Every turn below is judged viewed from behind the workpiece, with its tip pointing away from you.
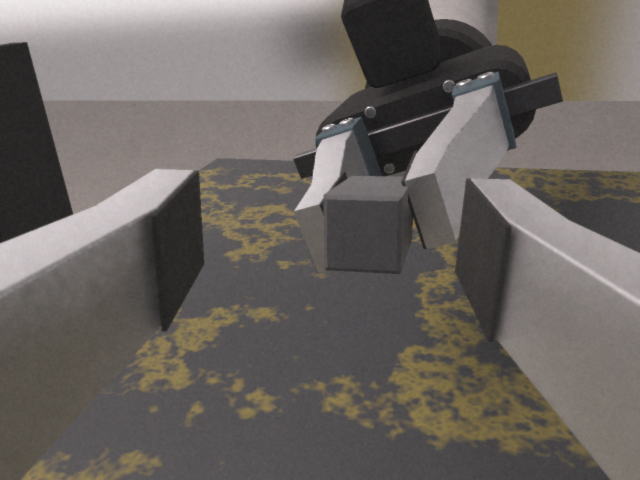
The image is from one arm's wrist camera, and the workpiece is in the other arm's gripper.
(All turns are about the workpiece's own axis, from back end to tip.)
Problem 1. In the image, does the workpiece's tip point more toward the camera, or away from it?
Toward

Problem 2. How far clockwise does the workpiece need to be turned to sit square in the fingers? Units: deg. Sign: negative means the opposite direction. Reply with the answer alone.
17
